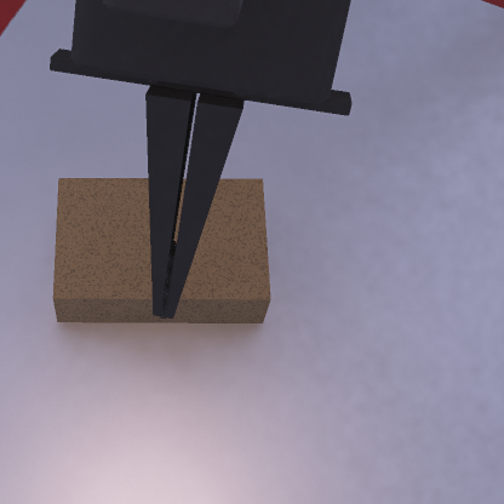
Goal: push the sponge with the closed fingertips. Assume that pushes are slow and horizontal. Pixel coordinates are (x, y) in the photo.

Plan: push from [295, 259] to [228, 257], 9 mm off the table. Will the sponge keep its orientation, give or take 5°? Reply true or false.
true

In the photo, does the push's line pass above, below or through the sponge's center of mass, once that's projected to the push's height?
Through it
